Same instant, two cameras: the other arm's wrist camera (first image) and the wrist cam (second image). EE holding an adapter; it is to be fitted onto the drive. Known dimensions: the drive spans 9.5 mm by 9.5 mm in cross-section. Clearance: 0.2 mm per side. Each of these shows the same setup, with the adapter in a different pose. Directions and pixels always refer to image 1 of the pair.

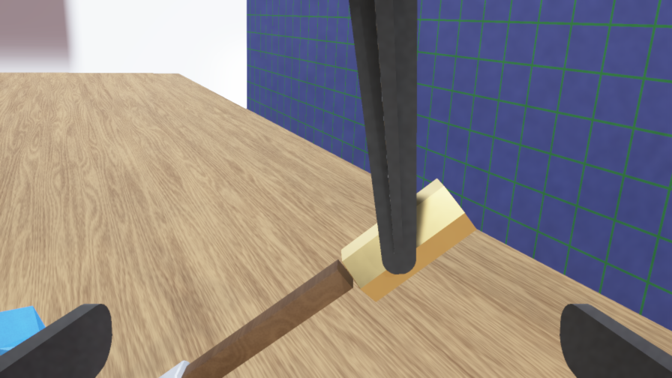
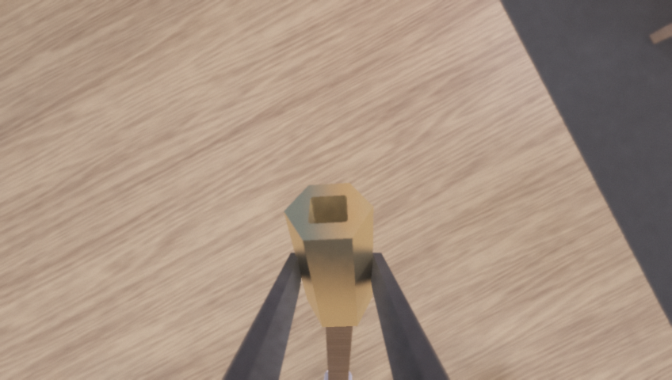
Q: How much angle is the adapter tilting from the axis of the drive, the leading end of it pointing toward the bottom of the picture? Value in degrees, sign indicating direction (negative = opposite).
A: 1.5
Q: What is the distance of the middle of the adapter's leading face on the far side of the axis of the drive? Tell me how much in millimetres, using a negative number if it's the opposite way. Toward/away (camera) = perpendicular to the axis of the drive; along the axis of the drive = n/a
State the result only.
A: 1.0
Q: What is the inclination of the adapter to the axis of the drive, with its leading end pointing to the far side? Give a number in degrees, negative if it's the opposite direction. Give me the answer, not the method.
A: -3.9
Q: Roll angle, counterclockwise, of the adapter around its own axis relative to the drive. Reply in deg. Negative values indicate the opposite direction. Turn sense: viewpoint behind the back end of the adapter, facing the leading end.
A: 0.0
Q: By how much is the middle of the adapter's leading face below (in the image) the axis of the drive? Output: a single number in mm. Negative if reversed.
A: 3.3
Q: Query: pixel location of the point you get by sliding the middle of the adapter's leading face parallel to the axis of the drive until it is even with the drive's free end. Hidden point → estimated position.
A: (351, 280)

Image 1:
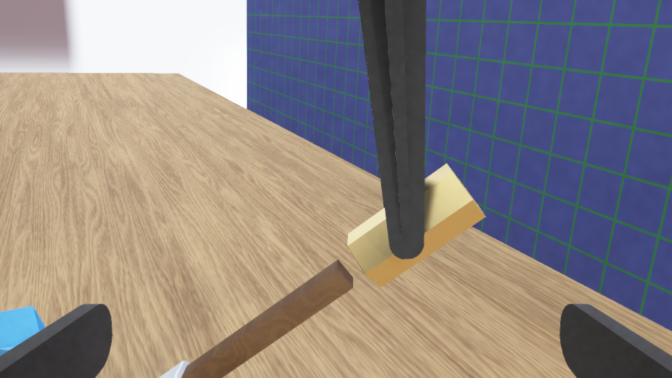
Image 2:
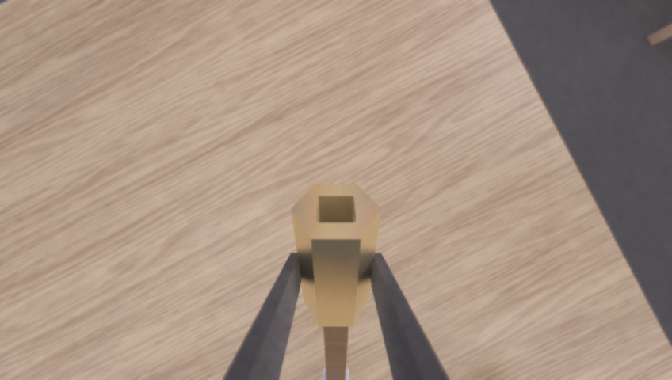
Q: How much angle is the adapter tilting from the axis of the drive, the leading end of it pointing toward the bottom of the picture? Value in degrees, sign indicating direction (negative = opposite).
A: 0.0
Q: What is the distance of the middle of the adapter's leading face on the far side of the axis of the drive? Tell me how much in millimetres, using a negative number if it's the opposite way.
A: 0.0
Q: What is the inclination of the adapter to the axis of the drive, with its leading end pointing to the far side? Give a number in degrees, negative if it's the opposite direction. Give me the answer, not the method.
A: 0.0
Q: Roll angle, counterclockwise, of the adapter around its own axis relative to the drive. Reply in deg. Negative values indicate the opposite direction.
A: 0.0
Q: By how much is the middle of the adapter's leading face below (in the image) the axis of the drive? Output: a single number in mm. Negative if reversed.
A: 0.0
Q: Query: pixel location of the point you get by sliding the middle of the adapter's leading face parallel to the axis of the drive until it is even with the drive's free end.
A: (345, 273)

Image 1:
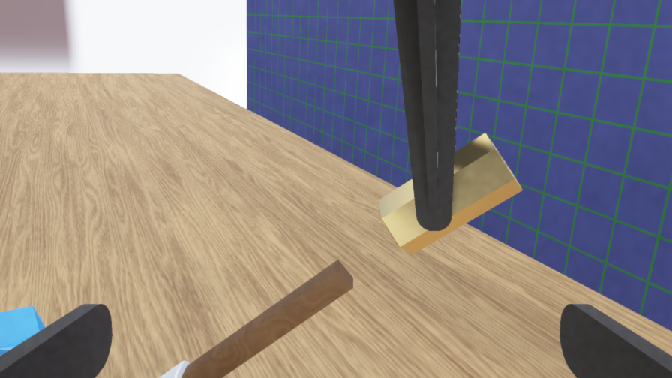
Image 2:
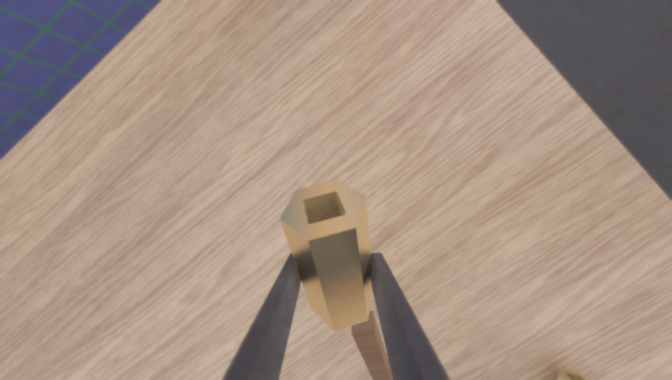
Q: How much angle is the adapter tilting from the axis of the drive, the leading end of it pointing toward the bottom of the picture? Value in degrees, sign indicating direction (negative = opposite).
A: -3.7
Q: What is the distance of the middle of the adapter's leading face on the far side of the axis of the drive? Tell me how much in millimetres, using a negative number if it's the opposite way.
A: 1.7
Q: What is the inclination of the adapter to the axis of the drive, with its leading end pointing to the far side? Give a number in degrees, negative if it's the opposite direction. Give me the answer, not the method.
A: 5.0
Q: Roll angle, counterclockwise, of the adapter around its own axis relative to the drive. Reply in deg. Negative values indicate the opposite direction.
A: 14.3
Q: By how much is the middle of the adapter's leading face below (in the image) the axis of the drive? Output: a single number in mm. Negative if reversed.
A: -3.4
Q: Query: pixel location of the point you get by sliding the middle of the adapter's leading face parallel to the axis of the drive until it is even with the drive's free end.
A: (341, 265)

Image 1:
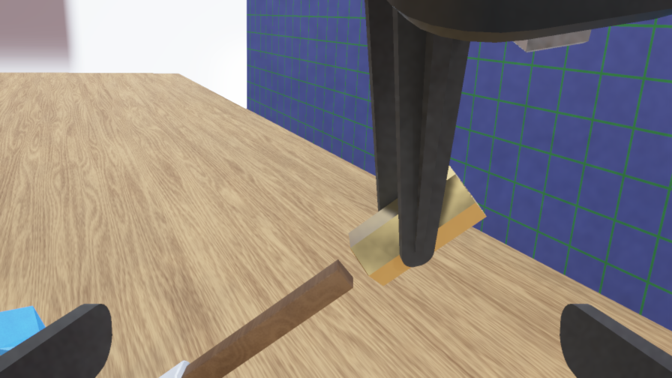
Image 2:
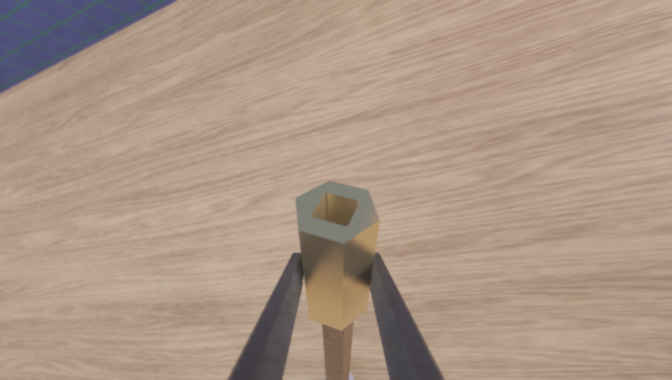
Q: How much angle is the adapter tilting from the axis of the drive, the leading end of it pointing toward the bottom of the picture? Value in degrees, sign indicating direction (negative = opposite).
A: -0.1
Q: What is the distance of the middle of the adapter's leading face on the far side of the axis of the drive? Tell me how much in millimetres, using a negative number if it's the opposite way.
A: 1.4
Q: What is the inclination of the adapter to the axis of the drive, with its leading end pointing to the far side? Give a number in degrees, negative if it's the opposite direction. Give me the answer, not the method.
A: 0.0
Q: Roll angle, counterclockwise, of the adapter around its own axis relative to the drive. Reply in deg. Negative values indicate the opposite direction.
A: 6.7
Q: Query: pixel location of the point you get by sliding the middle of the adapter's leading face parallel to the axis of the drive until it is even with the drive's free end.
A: (346, 272)

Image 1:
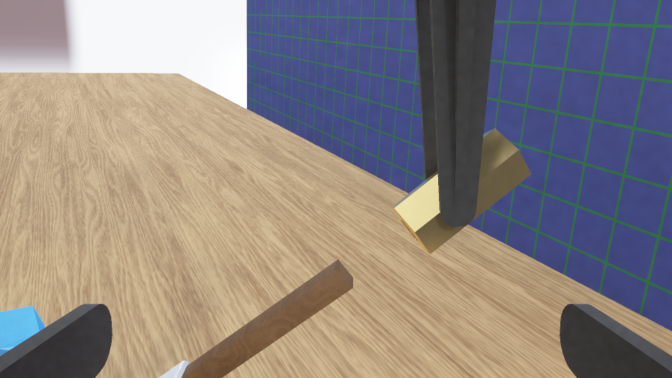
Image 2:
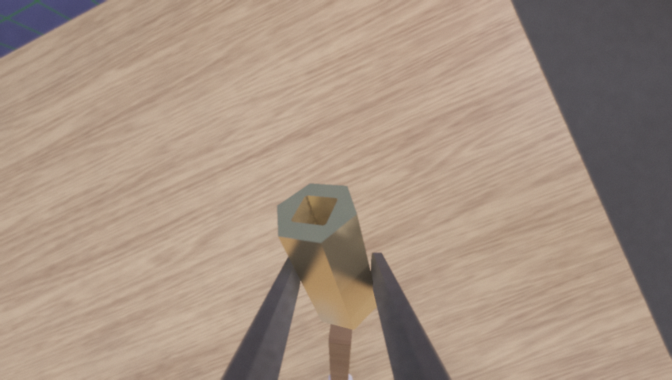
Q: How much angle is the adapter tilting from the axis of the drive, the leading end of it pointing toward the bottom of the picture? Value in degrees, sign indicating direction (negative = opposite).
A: 3.5
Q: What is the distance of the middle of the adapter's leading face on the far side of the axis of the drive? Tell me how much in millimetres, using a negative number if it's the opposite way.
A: -1.9
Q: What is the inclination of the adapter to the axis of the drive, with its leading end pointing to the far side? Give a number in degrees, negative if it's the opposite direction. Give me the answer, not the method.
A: -11.5
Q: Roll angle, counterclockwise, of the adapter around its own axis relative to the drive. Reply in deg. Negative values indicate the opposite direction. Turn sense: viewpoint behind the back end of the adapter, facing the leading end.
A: -12.8
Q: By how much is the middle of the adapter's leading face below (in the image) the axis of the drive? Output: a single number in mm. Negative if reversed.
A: 0.5
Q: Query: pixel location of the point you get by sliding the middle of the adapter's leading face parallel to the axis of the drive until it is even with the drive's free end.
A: (344, 275)
